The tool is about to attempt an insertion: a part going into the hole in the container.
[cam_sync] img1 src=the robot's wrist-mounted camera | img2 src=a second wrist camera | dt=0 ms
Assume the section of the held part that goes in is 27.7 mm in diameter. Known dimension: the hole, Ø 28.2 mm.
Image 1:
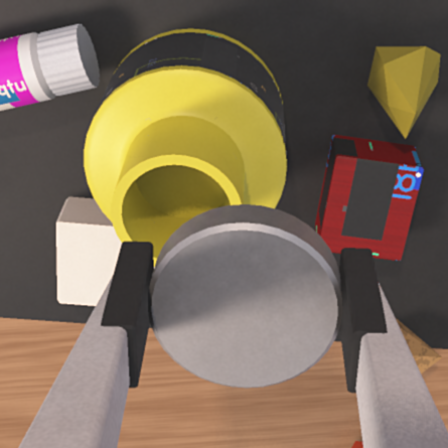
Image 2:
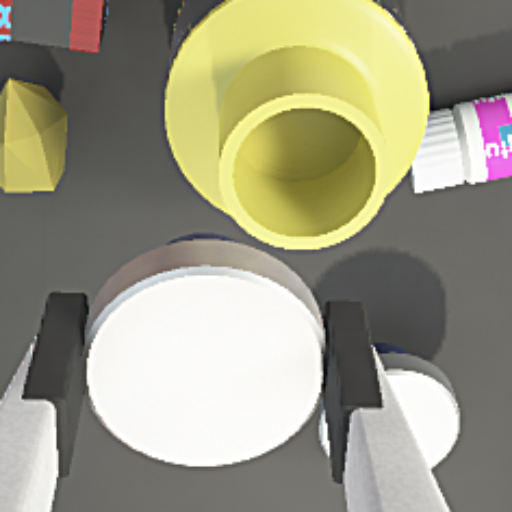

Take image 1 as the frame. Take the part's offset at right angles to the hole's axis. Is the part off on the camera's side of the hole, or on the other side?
the camera's side
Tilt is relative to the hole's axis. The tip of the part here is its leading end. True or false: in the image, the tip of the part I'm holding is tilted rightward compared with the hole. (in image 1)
True
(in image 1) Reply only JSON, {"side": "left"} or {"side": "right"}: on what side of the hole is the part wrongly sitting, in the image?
{"side": "right"}
